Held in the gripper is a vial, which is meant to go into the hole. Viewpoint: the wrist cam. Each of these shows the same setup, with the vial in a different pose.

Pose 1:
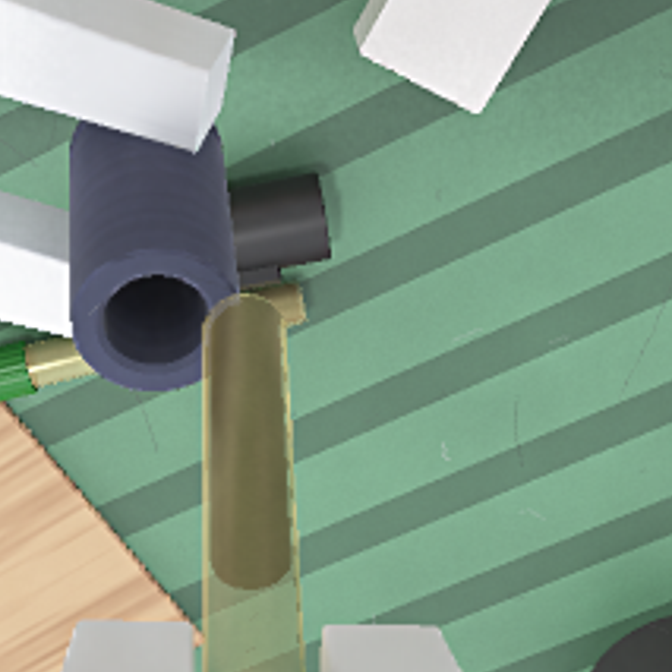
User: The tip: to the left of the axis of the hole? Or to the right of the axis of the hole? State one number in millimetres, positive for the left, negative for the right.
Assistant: -9
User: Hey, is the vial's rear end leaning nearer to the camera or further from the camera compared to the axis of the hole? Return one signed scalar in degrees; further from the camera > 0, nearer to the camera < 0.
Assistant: -1.7
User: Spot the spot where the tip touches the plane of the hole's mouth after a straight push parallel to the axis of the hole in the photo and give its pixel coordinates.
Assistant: (241, 303)
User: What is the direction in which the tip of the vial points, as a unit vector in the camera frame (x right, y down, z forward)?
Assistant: [0.01, -0.74, 0.68]
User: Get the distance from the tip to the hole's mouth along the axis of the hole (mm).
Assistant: 4

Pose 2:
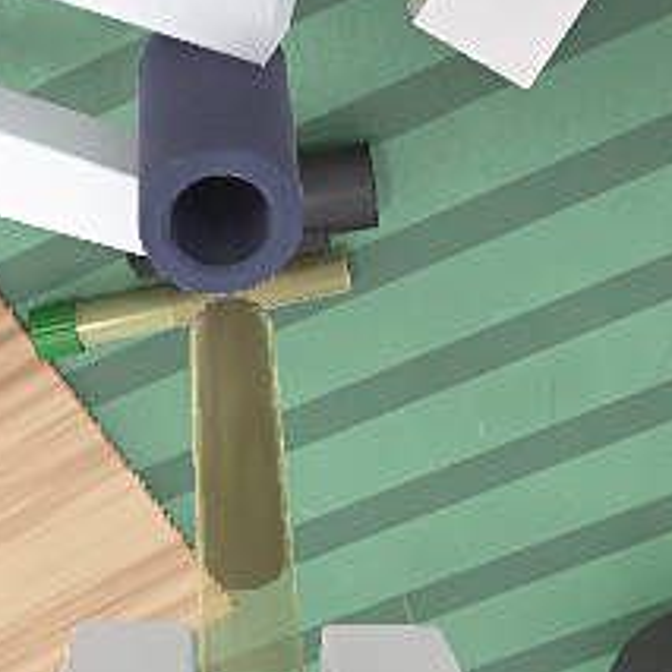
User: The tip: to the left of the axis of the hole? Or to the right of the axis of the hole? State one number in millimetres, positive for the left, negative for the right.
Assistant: -1
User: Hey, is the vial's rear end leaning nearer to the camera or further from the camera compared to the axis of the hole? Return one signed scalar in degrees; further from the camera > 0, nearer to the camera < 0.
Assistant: -0.4
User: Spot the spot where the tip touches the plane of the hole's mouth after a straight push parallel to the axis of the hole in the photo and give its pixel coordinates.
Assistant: (226, 236)
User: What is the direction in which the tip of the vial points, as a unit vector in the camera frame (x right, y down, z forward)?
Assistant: [-0.01, -0.73, 0.68]
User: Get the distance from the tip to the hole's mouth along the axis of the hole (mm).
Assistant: 17

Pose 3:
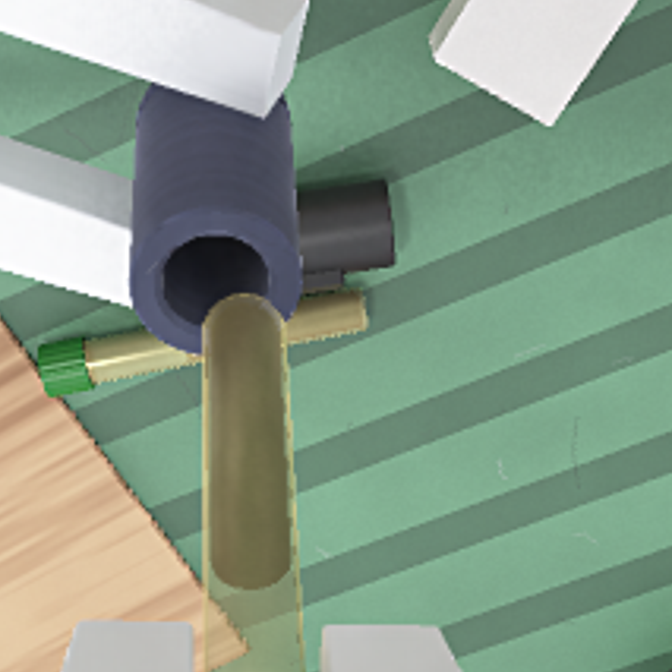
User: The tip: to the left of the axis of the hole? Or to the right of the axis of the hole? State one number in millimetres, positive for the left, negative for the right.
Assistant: -3
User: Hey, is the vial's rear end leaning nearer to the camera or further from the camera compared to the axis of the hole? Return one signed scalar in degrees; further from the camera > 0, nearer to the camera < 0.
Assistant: 0.0
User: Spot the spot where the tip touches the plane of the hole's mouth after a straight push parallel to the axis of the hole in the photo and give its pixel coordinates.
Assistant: (243, 297)
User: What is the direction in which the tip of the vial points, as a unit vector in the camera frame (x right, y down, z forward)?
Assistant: [0.01, -0.74, 0.68]
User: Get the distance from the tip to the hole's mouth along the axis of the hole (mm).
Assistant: 5

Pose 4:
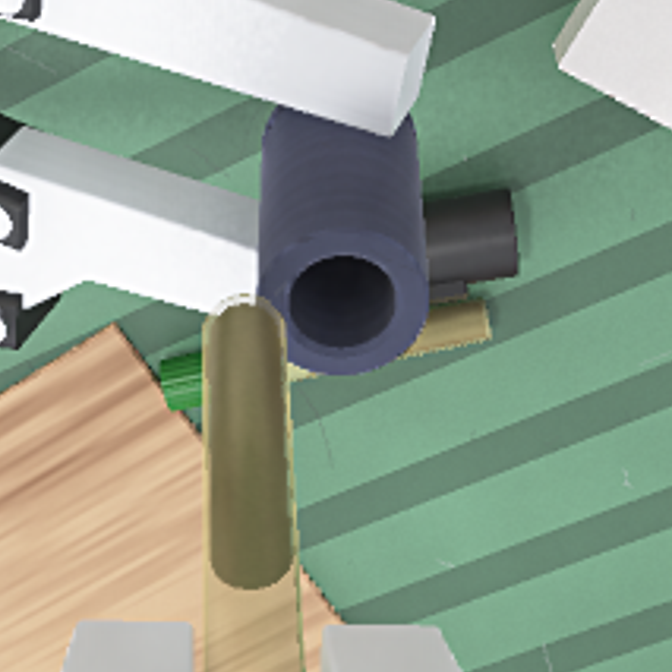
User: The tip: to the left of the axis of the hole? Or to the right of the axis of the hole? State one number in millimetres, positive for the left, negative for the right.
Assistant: 10
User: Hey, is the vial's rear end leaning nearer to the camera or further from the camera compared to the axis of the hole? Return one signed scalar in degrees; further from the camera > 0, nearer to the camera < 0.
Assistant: 0.2
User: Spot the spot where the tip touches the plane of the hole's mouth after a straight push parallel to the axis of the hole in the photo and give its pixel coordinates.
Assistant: (245, 300)
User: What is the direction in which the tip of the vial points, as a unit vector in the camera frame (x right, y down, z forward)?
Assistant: [0.01, -0.74, 0.68]
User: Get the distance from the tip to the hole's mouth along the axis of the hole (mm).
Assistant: 5

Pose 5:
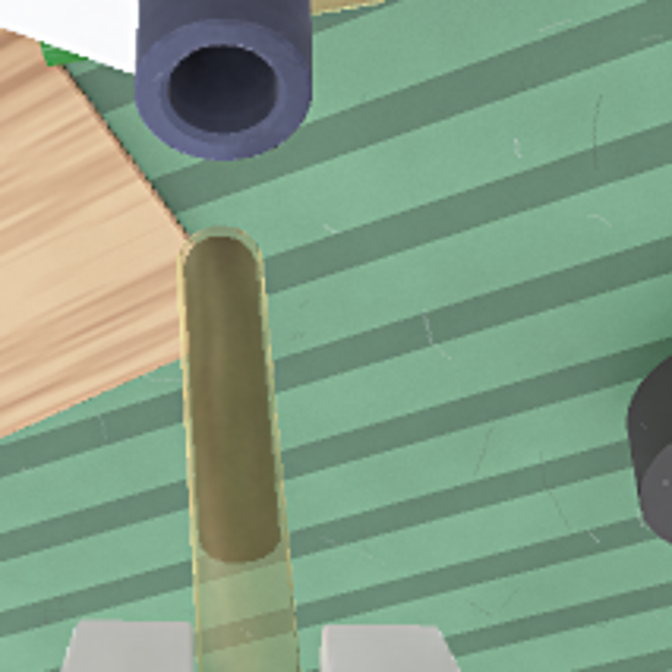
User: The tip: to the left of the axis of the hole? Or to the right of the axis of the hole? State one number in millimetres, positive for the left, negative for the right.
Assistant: 0
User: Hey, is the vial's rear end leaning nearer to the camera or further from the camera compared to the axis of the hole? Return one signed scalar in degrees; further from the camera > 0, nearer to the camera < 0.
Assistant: -5.1
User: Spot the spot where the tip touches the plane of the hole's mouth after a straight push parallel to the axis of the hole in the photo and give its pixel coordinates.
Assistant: (221, 133)
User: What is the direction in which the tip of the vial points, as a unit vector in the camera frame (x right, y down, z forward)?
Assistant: [-0.04, -0.84, 0.55]
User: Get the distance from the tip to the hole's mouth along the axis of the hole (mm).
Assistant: 17

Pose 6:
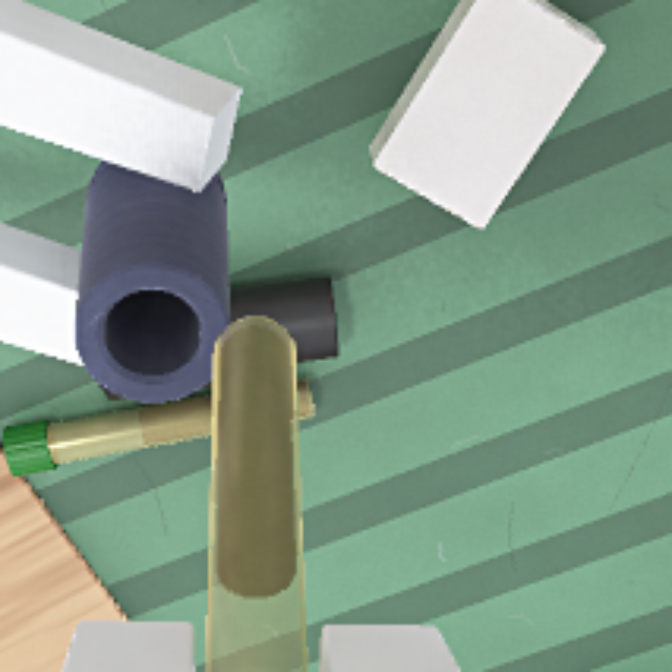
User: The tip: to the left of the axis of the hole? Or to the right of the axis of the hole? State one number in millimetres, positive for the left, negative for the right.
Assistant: -11
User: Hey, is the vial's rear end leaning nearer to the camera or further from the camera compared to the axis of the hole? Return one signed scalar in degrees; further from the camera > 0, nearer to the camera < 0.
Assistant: 1.2
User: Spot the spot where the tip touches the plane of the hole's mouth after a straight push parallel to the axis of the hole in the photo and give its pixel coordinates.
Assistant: (250, 261)
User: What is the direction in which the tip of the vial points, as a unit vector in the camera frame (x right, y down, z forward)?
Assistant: [0.03, -0.70, 0.71]
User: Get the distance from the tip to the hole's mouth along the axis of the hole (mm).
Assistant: 18

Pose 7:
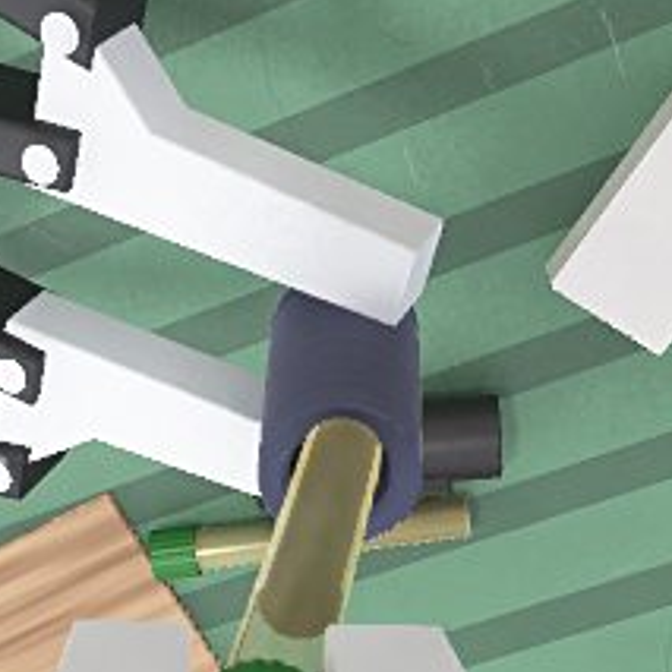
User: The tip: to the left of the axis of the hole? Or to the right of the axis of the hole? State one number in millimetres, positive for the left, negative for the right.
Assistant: 0
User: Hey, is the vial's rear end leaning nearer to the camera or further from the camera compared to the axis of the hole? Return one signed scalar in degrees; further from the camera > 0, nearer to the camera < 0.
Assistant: -9.2
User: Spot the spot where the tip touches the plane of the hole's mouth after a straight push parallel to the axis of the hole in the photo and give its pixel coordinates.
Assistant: (343, 447)
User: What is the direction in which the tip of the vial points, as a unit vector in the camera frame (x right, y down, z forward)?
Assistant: [0.19, -0.52, 0.83]
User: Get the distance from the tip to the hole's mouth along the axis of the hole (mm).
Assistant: 1

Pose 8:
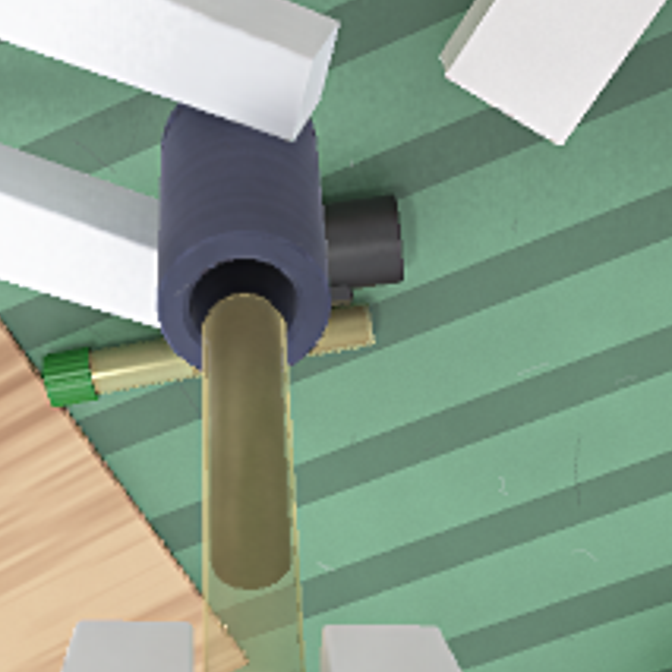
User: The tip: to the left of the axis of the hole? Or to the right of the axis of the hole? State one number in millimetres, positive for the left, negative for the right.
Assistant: 0
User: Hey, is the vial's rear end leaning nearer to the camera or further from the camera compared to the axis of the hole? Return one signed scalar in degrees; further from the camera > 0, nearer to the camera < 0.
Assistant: 0.0
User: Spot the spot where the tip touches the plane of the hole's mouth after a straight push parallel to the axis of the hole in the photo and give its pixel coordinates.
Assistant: (243, 309)
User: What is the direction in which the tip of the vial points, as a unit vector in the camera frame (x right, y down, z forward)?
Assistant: [0.01, -0.74, 0.68]
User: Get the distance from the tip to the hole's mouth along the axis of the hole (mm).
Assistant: 3
